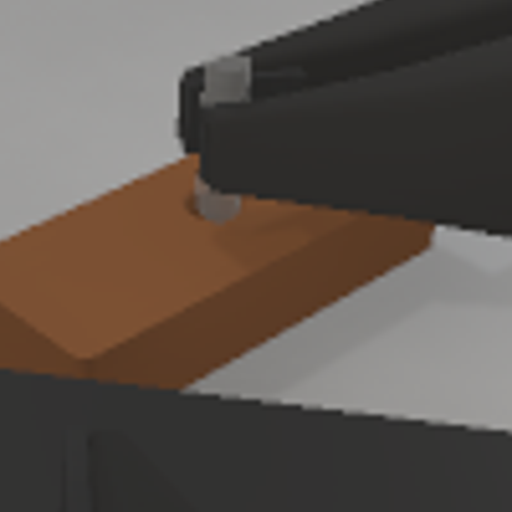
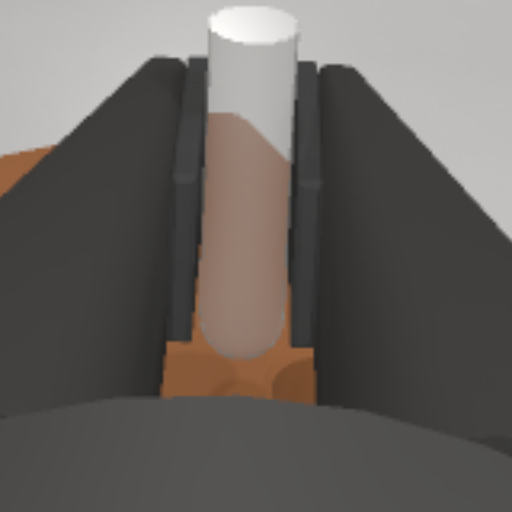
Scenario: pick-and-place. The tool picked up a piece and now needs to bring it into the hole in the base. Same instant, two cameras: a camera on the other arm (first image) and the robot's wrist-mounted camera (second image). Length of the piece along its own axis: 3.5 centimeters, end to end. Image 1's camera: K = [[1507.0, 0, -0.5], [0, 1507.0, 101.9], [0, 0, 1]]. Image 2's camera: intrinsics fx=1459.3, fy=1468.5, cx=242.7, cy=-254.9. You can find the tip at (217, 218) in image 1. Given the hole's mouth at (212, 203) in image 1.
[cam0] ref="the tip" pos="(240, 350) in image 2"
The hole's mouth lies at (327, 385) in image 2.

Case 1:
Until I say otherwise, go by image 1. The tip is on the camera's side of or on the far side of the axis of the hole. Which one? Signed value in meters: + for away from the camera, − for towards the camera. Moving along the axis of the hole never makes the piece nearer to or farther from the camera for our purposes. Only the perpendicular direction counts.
-0.009
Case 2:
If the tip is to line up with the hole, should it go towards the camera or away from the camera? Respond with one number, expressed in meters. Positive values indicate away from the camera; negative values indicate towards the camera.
+0.009
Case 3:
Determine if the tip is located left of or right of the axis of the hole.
Right
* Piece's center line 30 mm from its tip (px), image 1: (226, 85)
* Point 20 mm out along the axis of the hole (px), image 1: (218, 118)
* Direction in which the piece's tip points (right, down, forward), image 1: [0.01, 0.88, 0.47]
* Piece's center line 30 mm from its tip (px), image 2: (251, 74)
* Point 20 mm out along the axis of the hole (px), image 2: (337, 203)
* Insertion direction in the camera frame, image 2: [-0.04, 0.97, 0.23]
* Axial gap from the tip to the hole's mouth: 0.002 m
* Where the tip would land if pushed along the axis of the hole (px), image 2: (239, 368)
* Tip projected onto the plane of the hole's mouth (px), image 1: (216, 227)
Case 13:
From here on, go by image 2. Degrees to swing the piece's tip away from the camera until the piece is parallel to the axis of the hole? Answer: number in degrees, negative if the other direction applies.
0
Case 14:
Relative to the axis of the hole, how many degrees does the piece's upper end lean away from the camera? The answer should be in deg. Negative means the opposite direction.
0
